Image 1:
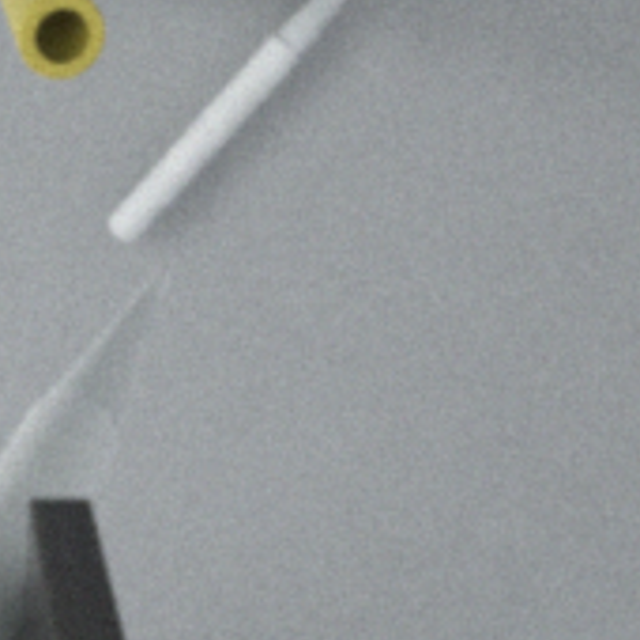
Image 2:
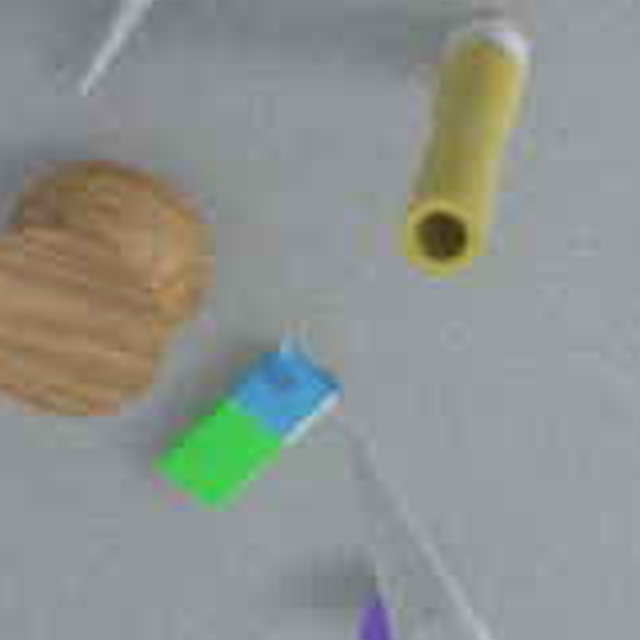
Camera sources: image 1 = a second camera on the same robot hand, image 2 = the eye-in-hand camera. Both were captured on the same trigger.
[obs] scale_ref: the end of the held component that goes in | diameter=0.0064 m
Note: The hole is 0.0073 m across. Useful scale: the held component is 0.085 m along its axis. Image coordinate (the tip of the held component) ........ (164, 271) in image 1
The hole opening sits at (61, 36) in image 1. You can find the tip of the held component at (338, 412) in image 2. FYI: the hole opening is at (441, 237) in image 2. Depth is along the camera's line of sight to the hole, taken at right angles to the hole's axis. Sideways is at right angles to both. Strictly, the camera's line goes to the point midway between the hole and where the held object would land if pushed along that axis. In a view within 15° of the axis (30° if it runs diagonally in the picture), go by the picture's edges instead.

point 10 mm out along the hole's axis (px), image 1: (71, 54)
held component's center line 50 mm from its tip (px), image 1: (18, 526)
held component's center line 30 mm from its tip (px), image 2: (421, 600)
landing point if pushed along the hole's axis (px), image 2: (413, 178)
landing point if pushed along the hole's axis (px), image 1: (82, 99)
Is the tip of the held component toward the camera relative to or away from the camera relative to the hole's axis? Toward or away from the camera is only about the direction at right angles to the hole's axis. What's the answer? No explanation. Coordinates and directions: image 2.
toward
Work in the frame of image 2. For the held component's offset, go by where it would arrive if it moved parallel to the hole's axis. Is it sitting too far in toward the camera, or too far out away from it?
Too far in toward the camera
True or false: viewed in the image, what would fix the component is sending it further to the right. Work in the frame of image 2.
True
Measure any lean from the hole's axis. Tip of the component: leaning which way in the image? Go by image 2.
Left
